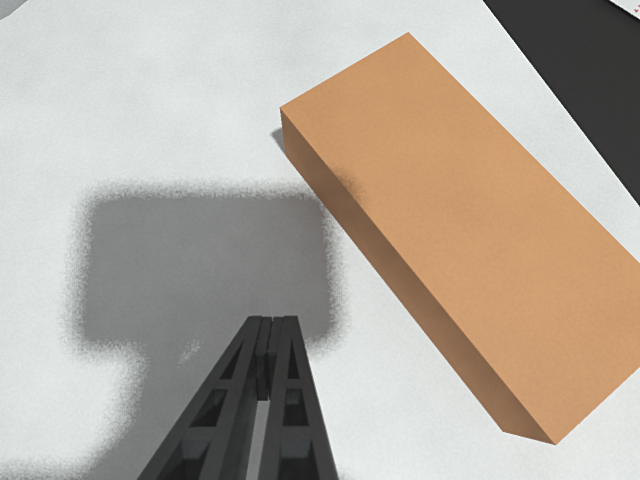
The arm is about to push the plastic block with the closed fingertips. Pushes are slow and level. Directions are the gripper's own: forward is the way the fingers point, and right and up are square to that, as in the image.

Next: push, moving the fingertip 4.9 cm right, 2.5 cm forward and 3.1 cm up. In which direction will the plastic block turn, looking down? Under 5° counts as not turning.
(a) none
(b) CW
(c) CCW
b
